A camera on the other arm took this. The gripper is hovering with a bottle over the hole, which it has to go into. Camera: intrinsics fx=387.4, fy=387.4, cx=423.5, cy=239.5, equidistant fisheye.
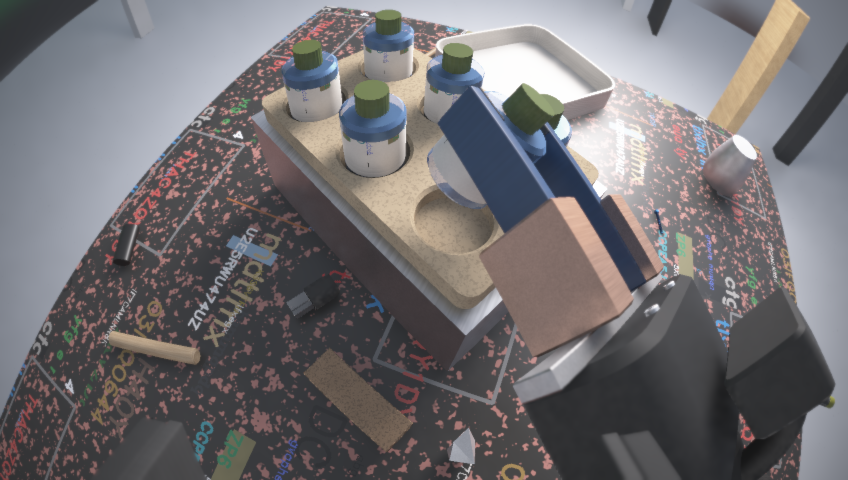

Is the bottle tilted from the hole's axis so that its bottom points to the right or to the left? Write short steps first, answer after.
Bottom at [456, 179]
50 mm back along its center line: [533, 103]
If it were straight, that would be at [472, 89]
The difference has a component of 64.7 px to the right
At about 2.66 px/mm, that's 64.7 / 2.66 = 24.3 mm
Its back end leans asin(24.3 / 50) = 29° that way, so its bottom points to the left
=> Left

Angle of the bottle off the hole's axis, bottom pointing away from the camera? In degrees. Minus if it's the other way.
-13

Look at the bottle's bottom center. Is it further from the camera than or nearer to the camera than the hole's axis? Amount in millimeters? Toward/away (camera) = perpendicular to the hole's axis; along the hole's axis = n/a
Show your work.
Bottom at [456, 179], hole at [454, 216]
Gap along the axis ≈ 25.6 mm
Pushed straight in, it lands at [450, 212]
Its miss has a component of 2.8 px further from the camera
Scale that way ≈ 1.6 px/mm
Offset = 2.8 / 1.6 = 1.7 mm
=> 1.7 mm further
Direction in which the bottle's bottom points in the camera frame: [-0.56, 0.52, 0.65]
